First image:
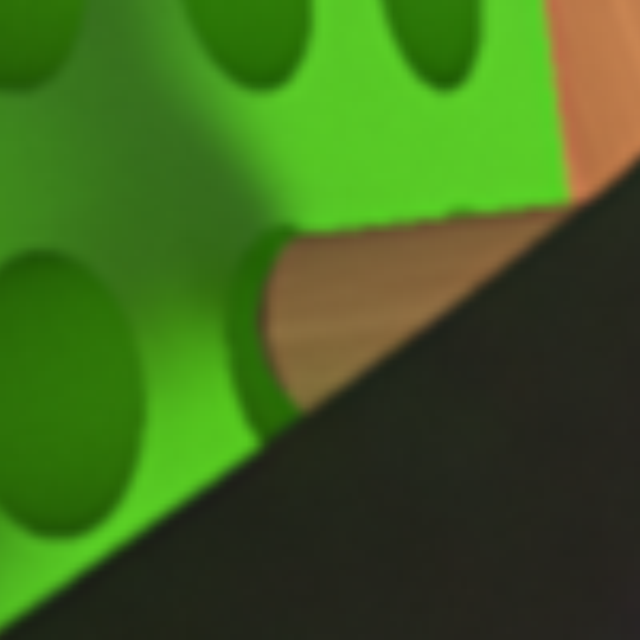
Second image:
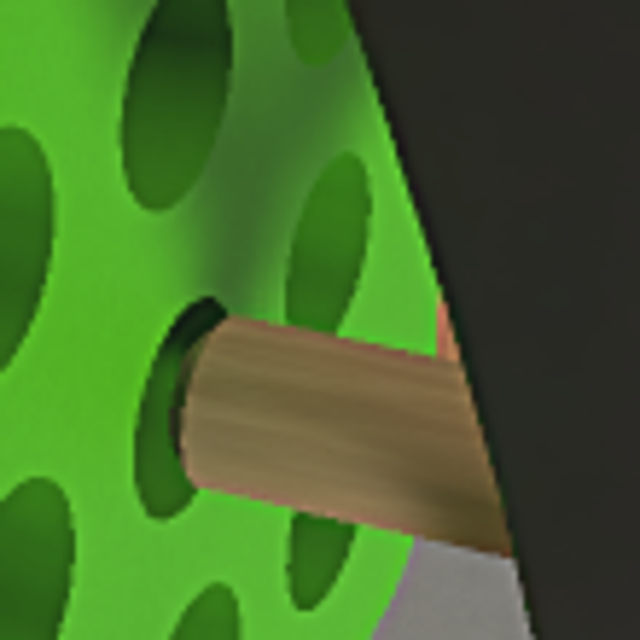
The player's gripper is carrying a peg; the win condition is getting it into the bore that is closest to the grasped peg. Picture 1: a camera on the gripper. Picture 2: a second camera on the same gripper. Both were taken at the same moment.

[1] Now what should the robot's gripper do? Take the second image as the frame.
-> It's lined up and straight, so guide it straight in.
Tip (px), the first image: (295, 330)
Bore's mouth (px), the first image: (297, 348)
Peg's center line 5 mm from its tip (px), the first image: (380, 320)
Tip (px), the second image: (196, 396)
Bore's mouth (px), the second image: (185, 409)
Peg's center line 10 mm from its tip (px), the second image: (345, 429)
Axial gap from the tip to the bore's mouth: 0.2 mm
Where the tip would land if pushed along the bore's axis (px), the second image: (193, 396)
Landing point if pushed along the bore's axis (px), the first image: (292, 330)
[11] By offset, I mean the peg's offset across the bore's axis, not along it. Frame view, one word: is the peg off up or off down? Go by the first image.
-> up
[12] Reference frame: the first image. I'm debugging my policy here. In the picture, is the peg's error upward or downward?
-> Upward
